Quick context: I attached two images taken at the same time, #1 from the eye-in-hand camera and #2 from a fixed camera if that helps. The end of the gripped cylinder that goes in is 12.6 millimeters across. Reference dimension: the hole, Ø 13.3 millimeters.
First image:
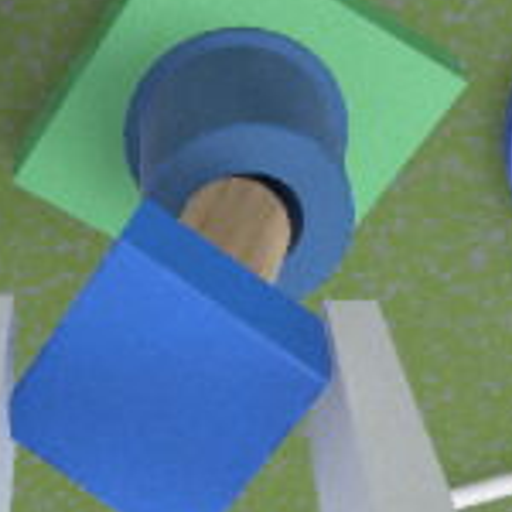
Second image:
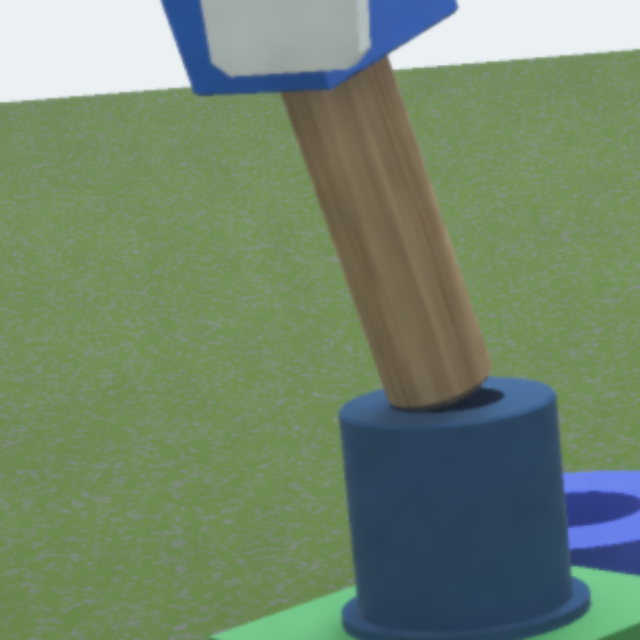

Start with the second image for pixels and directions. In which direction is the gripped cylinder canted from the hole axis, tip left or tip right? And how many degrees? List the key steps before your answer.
Tip at [442, 389]
30 mm back along its center line: [360, 150]
If it were straight, that would be at [418, 130]
The difference has a component of 59.4 px left
At about 8.95 px/mm, that's 59.4 / 8.95 = 6.6 mm
Its back end leans asin(6.6 / 30) = 13° that way, so its tip points right
=> 13° right

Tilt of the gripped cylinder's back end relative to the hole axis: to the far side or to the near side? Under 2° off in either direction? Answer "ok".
near side

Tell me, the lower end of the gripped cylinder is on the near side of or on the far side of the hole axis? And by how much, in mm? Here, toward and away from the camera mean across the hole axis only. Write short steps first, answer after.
The second image: tip at [442, 389], hole at [447, 400]
The first image: tip at [236, 228], hole at [247, 223]
Let g be the gap along the axis, d the offset away from the second image's camera, and s the offset to the right in the second image
s ≈ -0.4 mm
In the second image it looks 1.2 mm out along the axis: 0.98 g + 0.21 d = 1.2
In the first image it looks -1.4 mm across the axis (right is positive): 1.0 d + 0.06 s = -1.4
Solving: g = 1.5 mm, d = -1.4 mm
=> 1.4 mm to the near side
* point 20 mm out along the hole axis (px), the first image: [259, 308]
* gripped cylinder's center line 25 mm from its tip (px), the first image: [204, 296]
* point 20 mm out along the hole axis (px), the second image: [431, 228]
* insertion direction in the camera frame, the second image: [0.09, 0.97, 0.24]
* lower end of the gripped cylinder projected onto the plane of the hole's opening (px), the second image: [443, 402]
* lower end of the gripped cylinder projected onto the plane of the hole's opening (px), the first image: [235, 222]

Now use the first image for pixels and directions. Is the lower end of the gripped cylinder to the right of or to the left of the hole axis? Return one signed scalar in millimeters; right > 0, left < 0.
-1.4

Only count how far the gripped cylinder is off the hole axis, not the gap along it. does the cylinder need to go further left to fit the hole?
no
